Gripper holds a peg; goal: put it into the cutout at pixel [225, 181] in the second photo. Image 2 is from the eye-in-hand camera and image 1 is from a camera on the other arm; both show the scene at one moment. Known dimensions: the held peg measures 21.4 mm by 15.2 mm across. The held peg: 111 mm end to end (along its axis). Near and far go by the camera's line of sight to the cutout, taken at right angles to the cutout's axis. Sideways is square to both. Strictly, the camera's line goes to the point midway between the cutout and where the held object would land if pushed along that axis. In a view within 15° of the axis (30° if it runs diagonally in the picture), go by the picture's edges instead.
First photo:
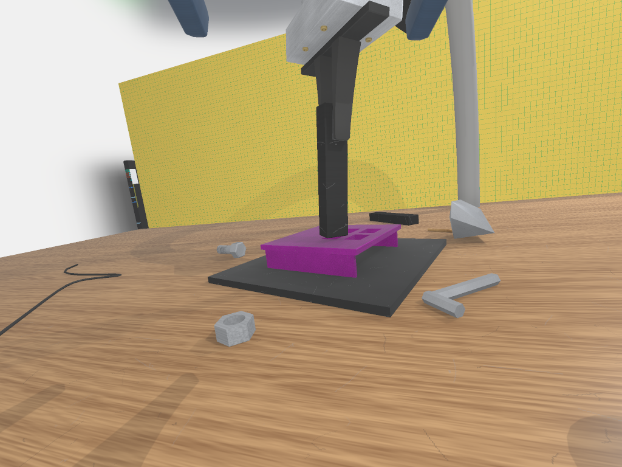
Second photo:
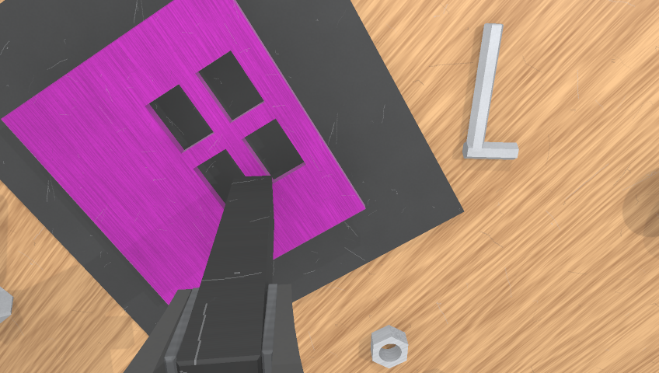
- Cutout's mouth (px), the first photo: [334, 236]
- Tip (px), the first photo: [333, 235]
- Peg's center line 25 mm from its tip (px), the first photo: [333, 208]
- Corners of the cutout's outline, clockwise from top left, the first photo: [321, 239], [333, 234], [347, 234], [336, 239]
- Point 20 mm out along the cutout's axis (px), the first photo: [332, 216]
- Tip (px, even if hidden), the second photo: [254, 200]
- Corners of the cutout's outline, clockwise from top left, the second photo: [192, 168], [225, 148], [257, 192], [225, 211]
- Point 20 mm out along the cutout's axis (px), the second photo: [215, 200]
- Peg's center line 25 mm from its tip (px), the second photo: [251, 224]
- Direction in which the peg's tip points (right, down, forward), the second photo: [-0.11, -0.32, 0.94]
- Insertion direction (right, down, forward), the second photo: [-0.04, -0.37, 0.93]
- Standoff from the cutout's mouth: 3.9 mm
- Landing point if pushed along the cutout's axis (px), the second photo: [255, 196]
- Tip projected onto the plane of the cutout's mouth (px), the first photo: [334, 239]
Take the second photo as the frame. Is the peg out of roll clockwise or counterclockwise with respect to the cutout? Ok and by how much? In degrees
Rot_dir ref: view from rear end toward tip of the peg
30.7° clockwise
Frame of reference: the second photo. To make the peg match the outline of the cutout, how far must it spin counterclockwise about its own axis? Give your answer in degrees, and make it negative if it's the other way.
30.7
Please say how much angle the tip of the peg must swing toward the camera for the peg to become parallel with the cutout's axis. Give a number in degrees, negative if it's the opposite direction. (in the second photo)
4.3
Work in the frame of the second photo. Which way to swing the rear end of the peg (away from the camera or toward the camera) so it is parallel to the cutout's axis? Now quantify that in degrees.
4.3° away
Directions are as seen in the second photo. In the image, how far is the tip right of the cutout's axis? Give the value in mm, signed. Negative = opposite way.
14.0
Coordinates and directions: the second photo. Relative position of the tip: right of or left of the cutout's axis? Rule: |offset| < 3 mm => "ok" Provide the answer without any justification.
Right
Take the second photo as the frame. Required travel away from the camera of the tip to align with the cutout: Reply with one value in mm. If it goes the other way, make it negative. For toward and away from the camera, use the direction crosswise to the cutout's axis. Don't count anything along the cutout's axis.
-1.6
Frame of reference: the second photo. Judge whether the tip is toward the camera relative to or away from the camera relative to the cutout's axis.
Away
